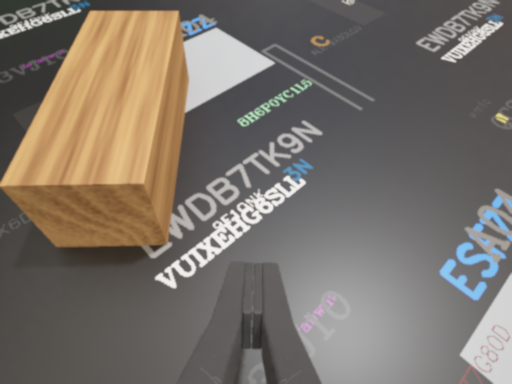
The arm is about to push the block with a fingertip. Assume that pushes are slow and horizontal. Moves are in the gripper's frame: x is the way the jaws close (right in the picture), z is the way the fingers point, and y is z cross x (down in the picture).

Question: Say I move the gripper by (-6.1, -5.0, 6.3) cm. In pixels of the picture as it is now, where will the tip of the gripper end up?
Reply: (124, 104)

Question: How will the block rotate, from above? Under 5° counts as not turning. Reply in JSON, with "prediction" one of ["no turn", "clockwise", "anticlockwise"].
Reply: {"prediction": "clockwise"}

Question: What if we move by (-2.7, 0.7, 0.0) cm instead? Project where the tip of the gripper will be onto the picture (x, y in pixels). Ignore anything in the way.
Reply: (168, 293)

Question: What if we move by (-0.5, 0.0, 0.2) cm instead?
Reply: (238, 273)

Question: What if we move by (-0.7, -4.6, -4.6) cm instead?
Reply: (212, 154)

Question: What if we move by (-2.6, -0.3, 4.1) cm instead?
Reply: (193, 221)
